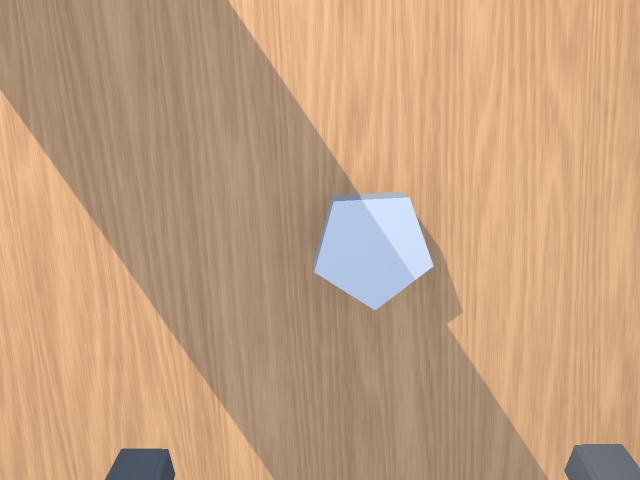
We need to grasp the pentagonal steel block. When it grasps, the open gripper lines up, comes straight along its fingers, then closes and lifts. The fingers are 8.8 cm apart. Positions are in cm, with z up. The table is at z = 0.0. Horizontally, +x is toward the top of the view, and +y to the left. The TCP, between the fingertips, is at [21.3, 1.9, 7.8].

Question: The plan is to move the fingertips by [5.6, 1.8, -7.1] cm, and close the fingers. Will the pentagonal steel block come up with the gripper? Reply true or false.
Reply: false
